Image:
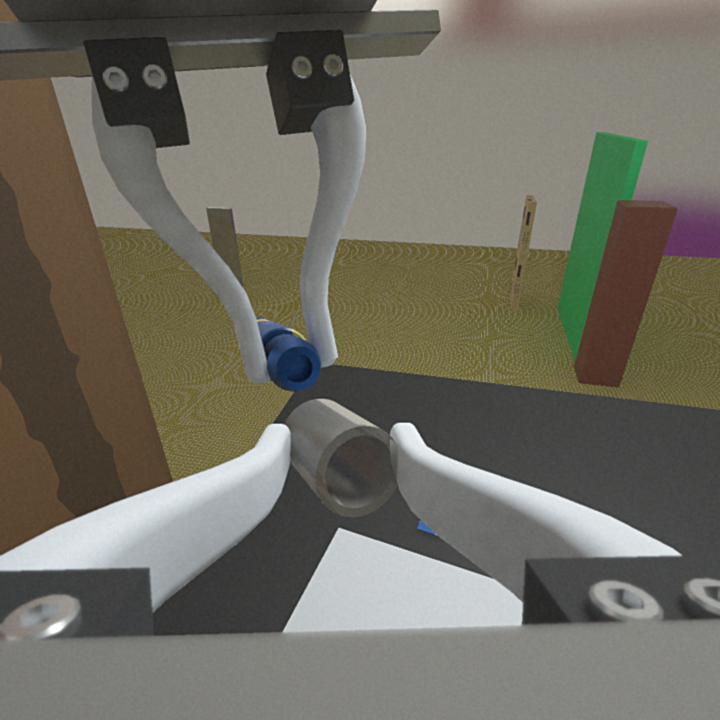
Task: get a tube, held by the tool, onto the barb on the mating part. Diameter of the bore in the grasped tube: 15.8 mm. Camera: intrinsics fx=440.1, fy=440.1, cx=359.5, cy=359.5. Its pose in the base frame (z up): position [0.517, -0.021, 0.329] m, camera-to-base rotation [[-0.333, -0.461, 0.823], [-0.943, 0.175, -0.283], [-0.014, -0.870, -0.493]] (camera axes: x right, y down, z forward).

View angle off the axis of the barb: 13°
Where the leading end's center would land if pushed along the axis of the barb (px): [314, 431]
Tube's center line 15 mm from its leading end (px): [337, 451]
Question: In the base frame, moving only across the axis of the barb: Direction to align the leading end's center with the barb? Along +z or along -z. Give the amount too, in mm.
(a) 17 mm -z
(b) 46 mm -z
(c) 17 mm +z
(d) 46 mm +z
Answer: c
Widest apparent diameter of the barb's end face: 45 px
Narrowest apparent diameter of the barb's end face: 43 px
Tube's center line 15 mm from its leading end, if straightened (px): [331, 452]
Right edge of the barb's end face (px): [320, 367]
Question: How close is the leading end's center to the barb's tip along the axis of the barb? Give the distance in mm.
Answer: Can't tell exactly when looking along the axis: about 0 to 13 mm. A look from the side would help.
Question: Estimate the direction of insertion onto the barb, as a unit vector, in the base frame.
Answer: [0.94, 0.00, -0.35]
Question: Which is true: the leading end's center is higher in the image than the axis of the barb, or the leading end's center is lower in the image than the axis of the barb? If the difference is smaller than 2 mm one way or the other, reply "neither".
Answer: Lower
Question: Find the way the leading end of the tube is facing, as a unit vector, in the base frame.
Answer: [0.94, 0.10, -0.34]
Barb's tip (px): [298, 368]
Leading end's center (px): [317, 434]
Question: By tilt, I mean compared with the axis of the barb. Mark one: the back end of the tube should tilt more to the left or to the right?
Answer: left
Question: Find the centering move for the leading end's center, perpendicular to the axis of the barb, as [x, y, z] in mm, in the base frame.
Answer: [6.4, 1.8, 17.2]
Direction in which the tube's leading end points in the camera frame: [-0.40, -0.12, 0.91]
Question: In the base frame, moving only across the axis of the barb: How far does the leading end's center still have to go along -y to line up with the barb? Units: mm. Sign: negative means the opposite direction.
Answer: -2
